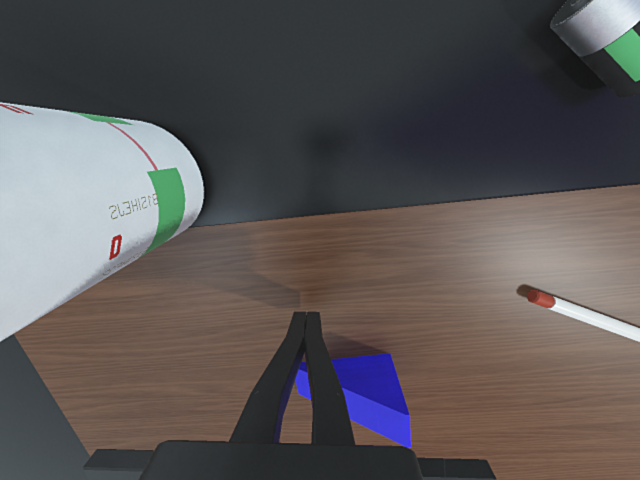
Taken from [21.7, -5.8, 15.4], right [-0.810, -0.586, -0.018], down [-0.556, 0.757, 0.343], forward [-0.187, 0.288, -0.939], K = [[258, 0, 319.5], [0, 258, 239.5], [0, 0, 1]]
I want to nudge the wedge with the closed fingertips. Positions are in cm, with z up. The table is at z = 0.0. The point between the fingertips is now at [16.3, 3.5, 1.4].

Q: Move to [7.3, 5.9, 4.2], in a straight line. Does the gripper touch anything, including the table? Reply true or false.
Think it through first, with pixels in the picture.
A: Path of the gripper's tip: [306, 320] to [397, 442]
Height above the table: 1.4 cm to 4.2 cm
After 4.9 cm, a finger hits the wedge at [365, 397].
Answer: true

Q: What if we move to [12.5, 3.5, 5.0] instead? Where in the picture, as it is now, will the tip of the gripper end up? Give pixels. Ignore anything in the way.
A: [359, 396]

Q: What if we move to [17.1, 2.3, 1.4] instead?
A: [307, 301]

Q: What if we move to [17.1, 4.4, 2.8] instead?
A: [286, 338]
